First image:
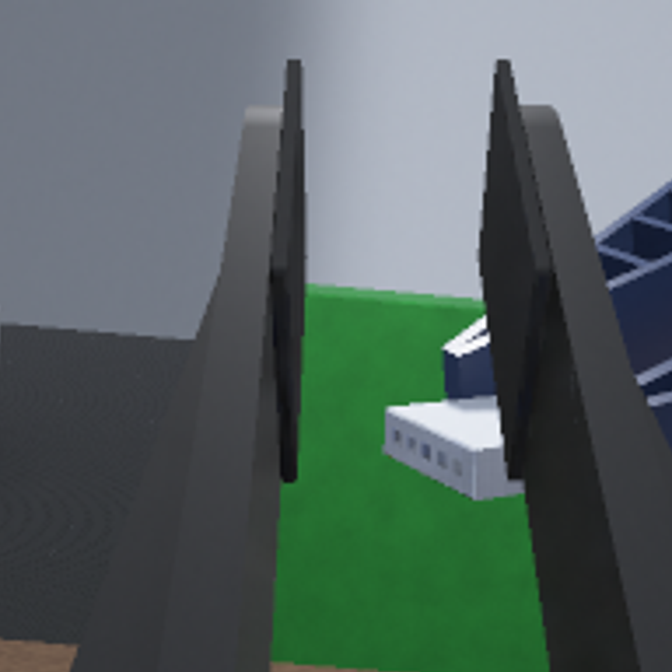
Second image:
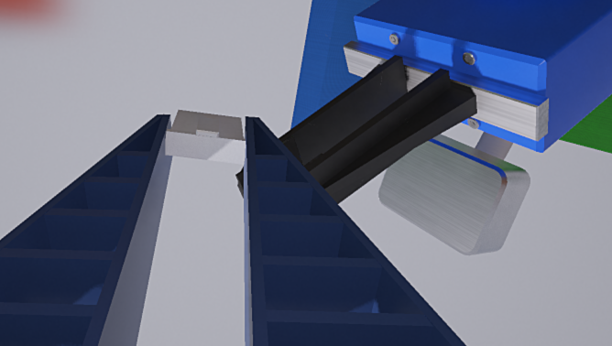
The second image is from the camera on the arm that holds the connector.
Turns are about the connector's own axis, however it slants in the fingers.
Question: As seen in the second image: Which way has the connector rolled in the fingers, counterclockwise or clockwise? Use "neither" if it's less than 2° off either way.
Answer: Clockwise
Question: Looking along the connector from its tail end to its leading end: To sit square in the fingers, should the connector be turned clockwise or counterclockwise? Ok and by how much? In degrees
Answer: 6° counterclockwise
